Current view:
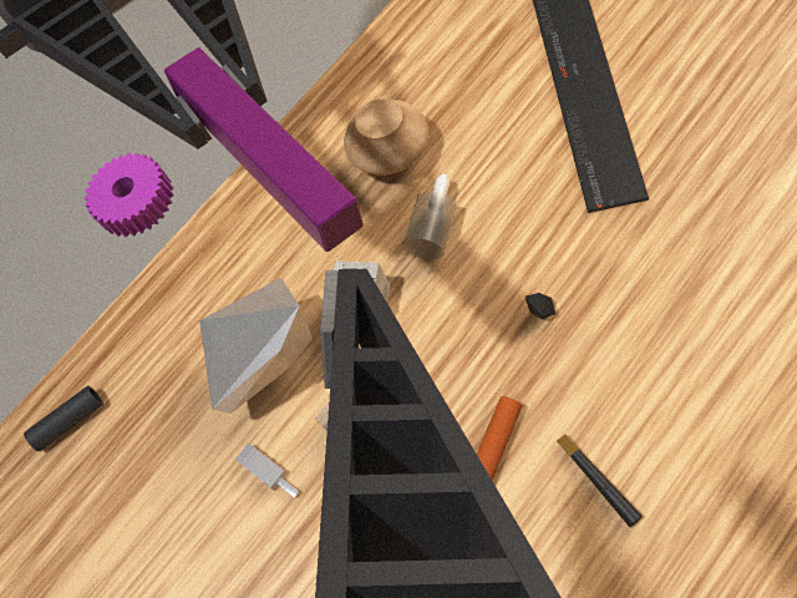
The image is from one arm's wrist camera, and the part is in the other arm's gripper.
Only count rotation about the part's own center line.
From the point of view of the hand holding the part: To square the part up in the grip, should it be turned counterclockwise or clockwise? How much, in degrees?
Clockwise, 7°
